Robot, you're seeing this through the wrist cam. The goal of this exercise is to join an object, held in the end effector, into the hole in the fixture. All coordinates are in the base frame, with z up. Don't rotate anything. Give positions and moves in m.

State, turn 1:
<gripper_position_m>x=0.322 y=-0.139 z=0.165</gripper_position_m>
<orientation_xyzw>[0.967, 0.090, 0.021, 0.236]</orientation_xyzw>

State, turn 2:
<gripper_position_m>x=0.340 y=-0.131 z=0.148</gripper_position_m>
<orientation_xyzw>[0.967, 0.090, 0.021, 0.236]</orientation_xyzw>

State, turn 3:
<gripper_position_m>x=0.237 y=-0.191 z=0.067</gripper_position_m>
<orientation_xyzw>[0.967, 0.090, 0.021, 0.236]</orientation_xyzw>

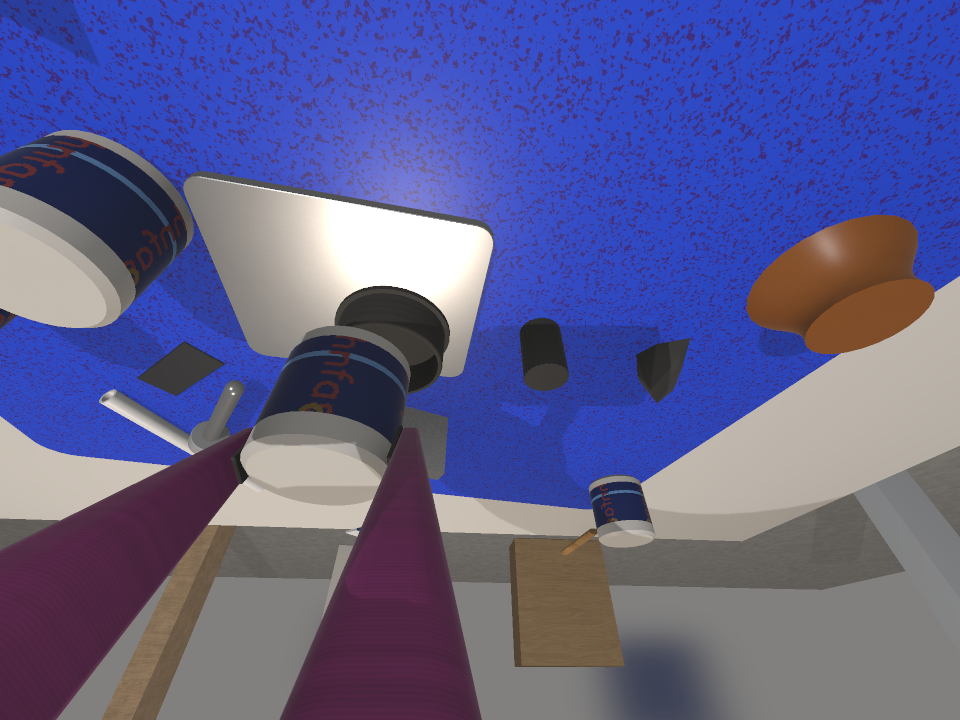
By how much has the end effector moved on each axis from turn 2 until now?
x=-0.103 y=-0.060 z=-0.081
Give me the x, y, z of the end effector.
x=0.237 y=-0.191 z=0.067
